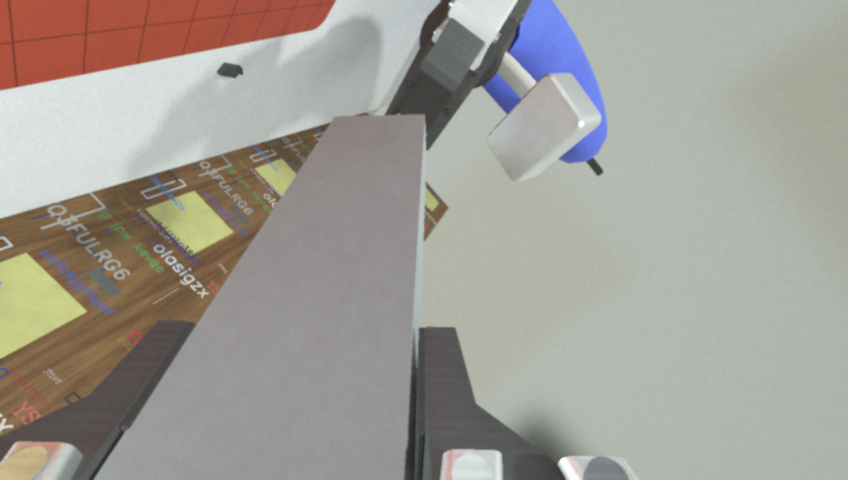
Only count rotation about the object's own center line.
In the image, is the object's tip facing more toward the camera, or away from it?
away

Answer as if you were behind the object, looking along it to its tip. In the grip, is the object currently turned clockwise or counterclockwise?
counterclockwise

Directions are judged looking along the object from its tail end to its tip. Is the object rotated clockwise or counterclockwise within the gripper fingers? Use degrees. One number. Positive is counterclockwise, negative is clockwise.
4

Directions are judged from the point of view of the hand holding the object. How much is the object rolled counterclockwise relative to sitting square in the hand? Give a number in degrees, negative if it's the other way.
4

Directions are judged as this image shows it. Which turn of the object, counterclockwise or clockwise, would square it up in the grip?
clockwise
